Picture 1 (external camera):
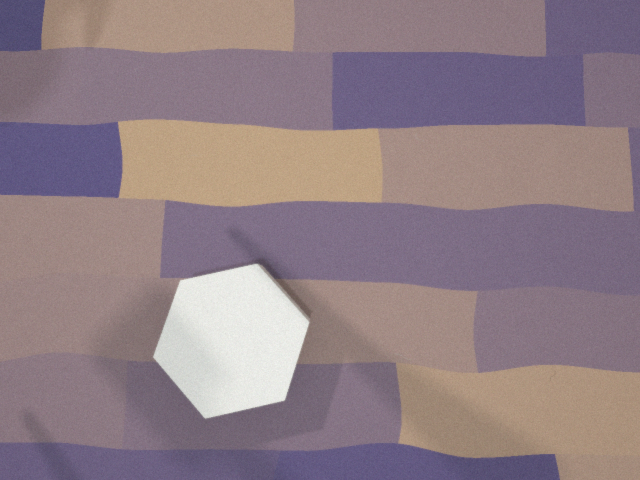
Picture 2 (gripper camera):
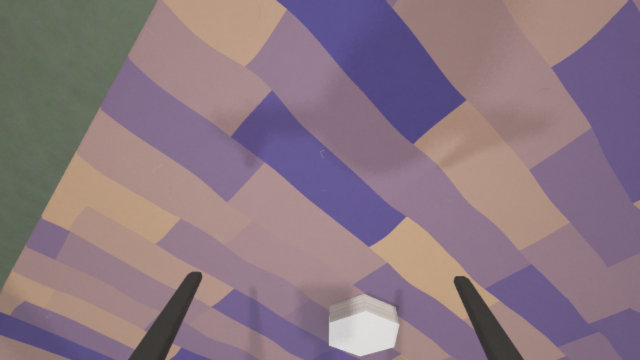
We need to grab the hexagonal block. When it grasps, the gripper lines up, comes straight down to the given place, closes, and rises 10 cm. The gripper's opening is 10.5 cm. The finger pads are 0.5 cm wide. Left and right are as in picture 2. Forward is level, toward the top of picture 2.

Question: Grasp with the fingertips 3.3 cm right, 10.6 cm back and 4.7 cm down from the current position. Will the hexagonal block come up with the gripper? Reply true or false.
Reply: false
